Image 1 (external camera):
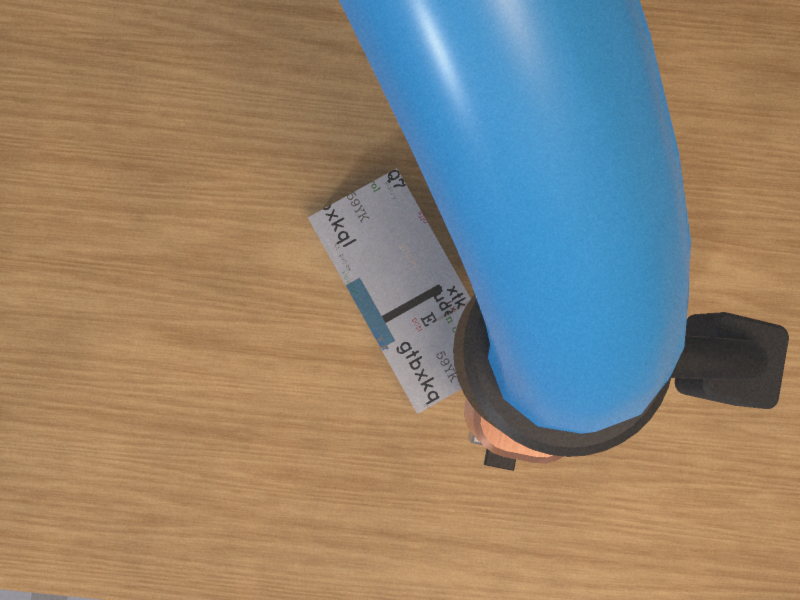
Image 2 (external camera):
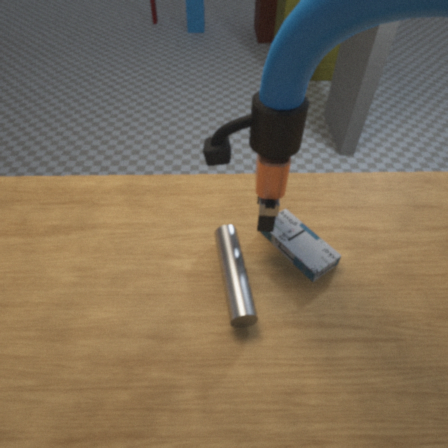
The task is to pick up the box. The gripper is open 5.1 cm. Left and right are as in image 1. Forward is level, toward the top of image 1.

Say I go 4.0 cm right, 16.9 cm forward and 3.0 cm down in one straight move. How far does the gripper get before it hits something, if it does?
About 9.7 cm
